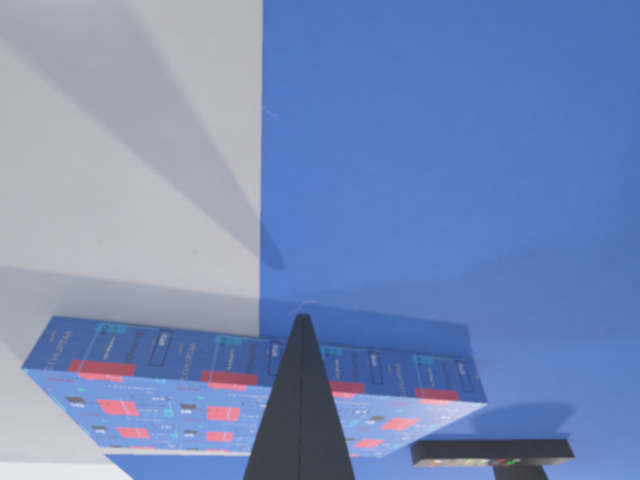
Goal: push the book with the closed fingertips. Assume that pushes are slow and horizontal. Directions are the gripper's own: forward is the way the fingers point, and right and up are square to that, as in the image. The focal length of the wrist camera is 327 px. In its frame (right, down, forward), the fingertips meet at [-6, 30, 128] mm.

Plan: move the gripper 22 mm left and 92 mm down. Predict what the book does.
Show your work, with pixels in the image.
The push goes from [303, 316] to [272, 395].
In the image, it goes mostly down.
The center of mass is at [267, 408].
The push's line passes through the center of mass.
Pushing down, through the center of mass, slides it with almost no turn.
Answer: It slides along with almost no turn.
